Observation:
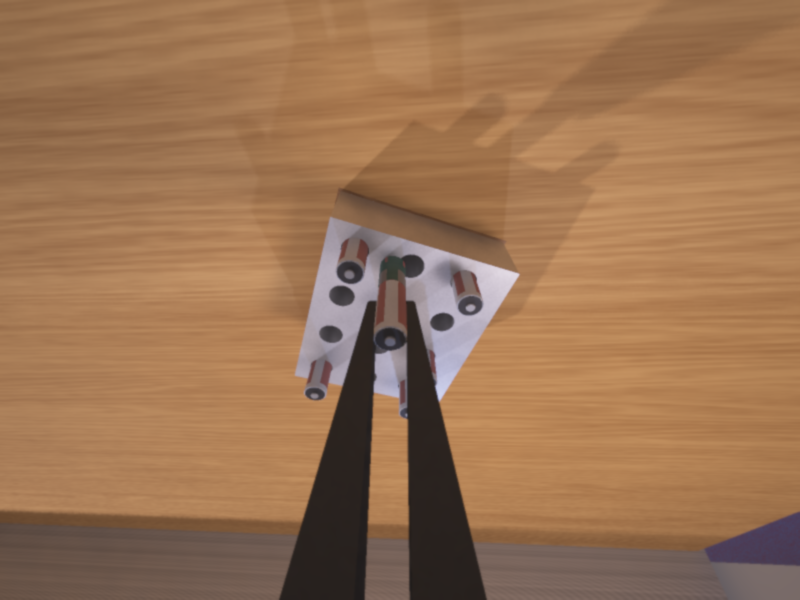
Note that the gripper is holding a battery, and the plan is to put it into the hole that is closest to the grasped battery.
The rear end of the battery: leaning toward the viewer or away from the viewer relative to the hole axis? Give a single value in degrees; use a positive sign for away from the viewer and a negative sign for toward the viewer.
0

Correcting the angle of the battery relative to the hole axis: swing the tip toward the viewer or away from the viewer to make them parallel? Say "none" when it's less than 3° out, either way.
none

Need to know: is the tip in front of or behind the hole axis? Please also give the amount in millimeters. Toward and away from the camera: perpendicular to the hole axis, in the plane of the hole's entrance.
0 mm
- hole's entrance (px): x=410, y=266
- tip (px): x=392, y=266
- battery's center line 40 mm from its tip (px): x=390, y=331
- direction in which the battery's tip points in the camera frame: [0.00, -0.59, 0.81]

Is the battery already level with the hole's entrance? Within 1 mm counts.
yes
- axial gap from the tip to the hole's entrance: 0 mm
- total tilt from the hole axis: 0°
